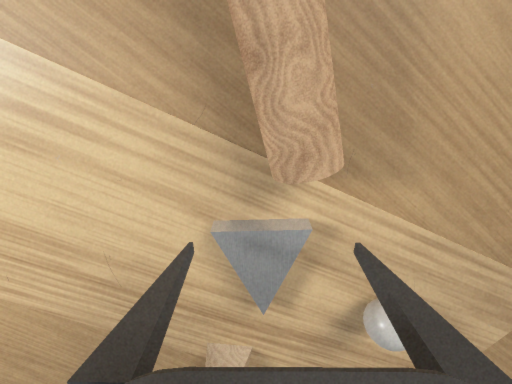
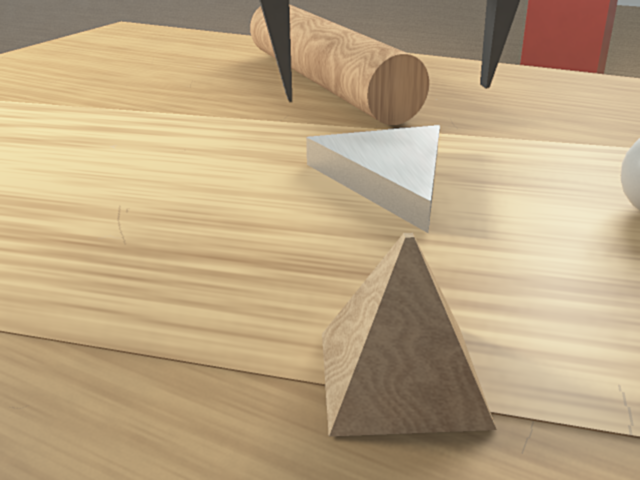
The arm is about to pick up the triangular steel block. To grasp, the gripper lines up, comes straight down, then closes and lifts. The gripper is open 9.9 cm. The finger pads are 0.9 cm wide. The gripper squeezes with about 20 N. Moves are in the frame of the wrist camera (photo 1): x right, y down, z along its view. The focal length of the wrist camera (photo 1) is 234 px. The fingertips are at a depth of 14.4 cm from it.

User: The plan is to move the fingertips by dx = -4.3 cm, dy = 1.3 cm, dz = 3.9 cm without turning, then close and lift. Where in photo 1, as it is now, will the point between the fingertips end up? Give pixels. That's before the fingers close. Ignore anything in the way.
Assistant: (214, 251)

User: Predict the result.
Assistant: A finger hits the triangular steel block on the way in.

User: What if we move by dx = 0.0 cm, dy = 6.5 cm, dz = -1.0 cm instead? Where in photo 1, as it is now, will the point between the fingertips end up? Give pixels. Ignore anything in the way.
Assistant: (275, 364)
